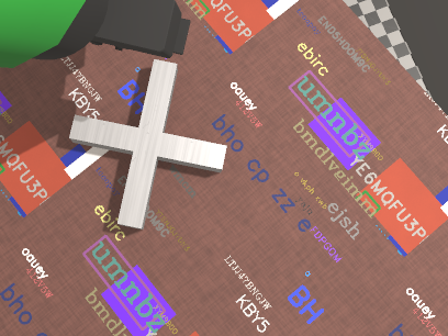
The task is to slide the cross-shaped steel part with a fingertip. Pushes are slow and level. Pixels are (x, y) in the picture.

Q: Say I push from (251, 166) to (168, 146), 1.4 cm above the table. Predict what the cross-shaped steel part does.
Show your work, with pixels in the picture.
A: In the picture, it goes mostly left.
The center of mass is at (148, 144).
The push's line passes through the center of mass.
Pushing left, through the center of mass, slides it with almost no turn.
Answer: It slides along with almost no turn.
